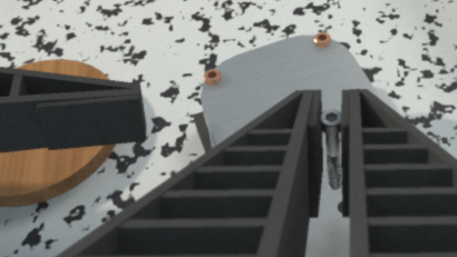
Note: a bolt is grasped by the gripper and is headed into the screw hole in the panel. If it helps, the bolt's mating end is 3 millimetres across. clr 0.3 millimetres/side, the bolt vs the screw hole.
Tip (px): (334, 184)
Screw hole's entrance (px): (345, 207)
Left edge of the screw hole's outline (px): (337, 207)
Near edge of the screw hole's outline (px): (345, 214)
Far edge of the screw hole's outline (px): (344, 200)
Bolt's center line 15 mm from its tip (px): (332, 143)
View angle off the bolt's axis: 33°
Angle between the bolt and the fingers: 55°
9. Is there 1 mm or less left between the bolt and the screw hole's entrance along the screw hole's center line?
No
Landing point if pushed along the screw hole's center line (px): (336, 206)
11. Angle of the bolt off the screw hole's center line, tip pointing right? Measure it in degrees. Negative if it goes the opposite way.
0
